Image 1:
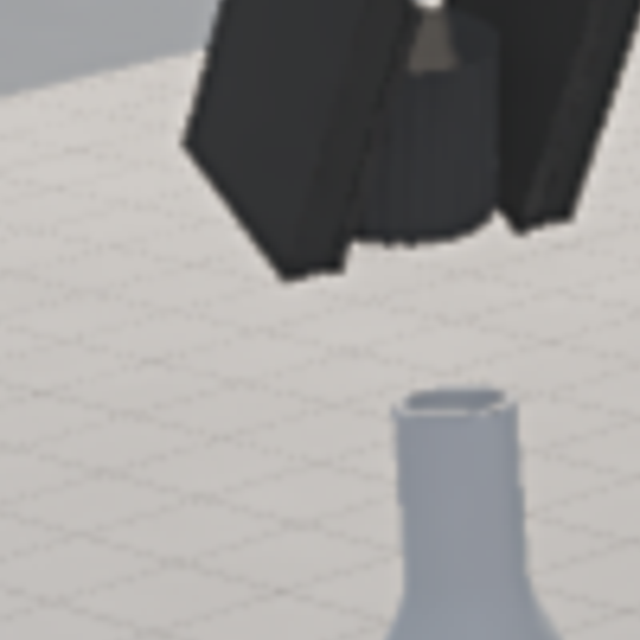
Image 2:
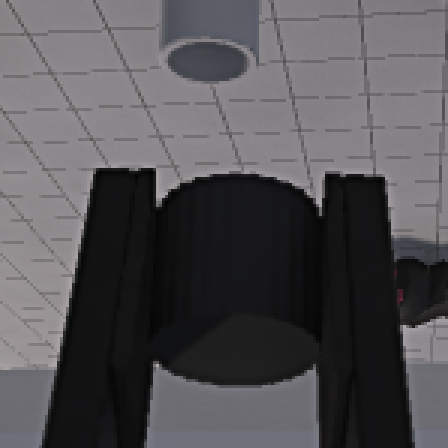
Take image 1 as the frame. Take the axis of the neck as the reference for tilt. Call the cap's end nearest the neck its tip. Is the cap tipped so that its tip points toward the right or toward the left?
Its tip points toward the left.
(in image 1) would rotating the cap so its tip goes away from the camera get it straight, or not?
no
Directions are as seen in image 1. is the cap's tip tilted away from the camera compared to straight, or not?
yes
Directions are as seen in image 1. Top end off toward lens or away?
toward
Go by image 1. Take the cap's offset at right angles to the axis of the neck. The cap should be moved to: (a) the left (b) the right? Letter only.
b
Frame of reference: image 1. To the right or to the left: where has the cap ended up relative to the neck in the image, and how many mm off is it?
To the left, 4.0 mm
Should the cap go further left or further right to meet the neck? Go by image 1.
right
